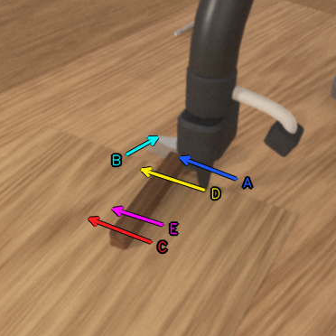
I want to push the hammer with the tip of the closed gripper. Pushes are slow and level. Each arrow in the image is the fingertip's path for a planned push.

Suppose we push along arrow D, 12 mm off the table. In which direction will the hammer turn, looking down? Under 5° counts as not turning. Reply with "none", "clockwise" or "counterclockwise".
clockwise
